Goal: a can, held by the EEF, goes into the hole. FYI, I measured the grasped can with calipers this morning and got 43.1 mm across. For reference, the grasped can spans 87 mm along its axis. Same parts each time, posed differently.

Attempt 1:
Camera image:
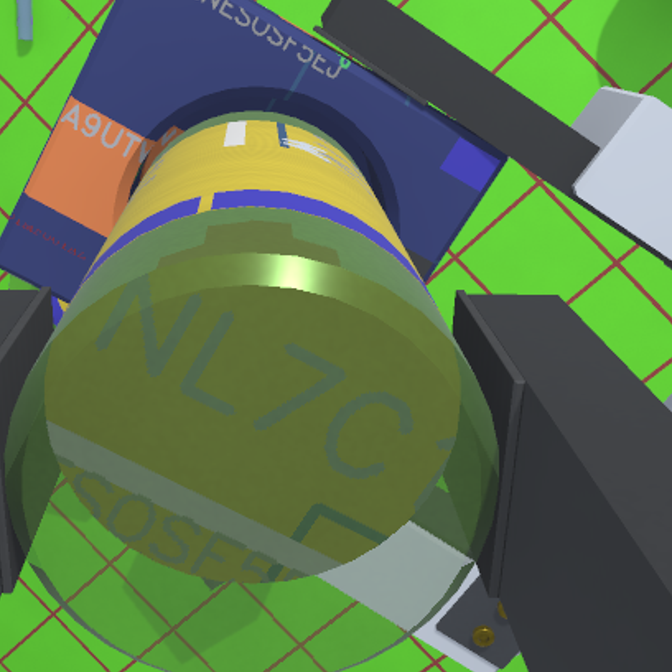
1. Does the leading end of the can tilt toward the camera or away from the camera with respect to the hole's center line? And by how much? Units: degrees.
0.1° away
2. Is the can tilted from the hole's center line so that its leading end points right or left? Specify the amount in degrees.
0.0°
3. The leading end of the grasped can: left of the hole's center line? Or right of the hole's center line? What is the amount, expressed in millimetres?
0.4 mm left

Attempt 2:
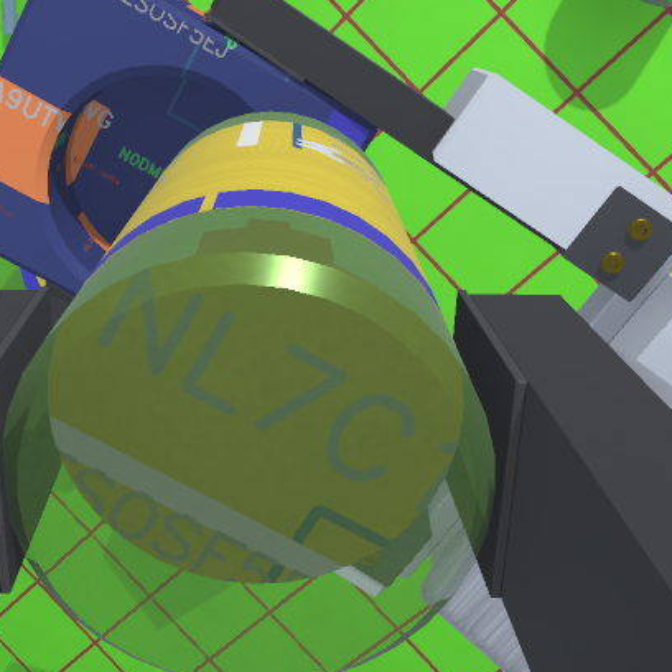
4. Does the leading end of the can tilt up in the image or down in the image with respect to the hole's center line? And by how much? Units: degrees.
0.1° down
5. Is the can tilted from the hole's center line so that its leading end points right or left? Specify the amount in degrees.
1.4° right
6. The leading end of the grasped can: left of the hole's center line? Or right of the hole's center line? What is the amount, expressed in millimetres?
22.8 mm right

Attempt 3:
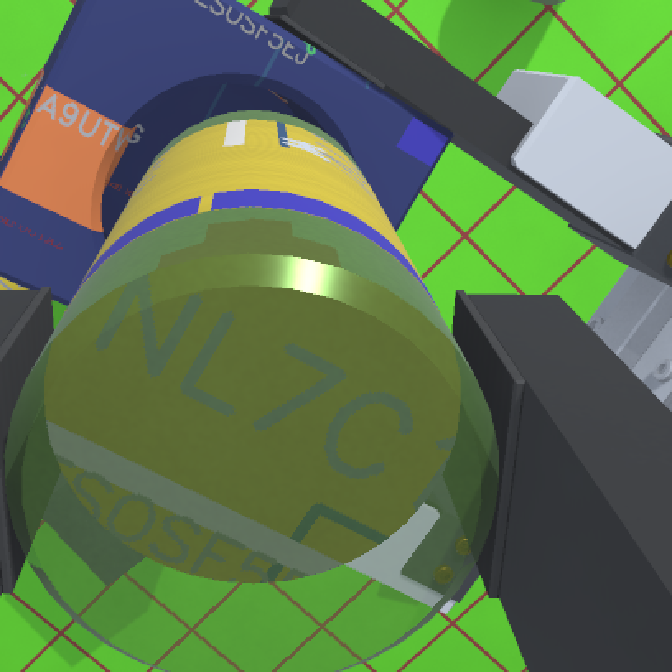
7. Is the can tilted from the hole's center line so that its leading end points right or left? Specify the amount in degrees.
12.9° right
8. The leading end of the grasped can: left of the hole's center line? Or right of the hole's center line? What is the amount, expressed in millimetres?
2.5 mm right

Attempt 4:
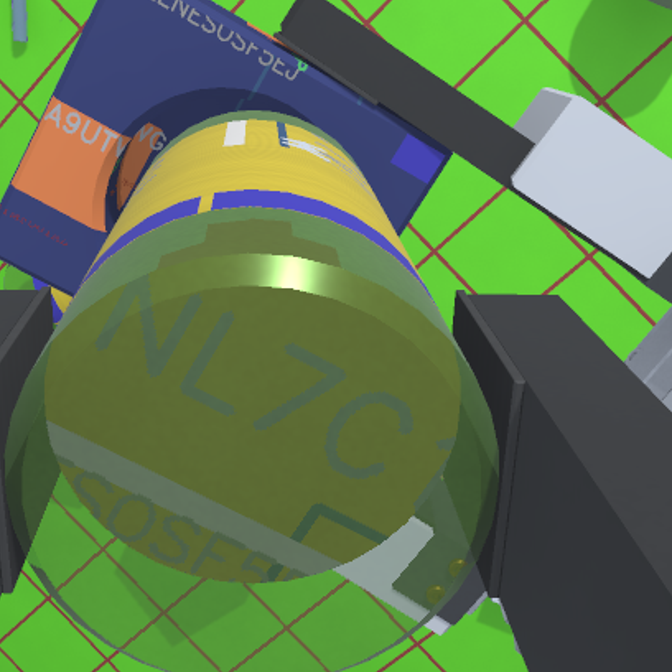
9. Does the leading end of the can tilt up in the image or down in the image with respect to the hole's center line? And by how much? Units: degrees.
0.0°
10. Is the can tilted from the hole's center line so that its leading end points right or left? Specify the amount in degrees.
0.0°
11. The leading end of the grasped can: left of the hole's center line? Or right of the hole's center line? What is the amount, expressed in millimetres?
5.9 mm right

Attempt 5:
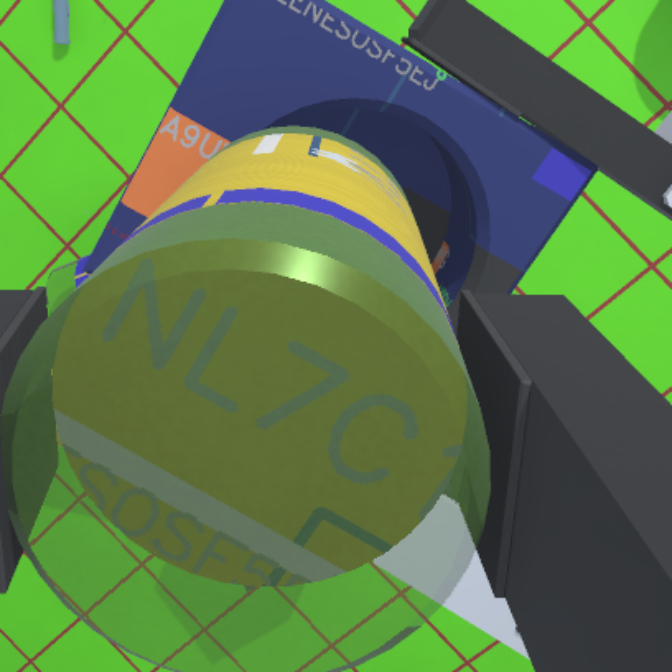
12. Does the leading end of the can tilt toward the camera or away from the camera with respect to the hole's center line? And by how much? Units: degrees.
3.9° away
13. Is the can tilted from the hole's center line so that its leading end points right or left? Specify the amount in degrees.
4.8° right
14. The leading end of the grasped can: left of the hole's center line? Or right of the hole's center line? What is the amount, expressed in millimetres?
9.8 mm left
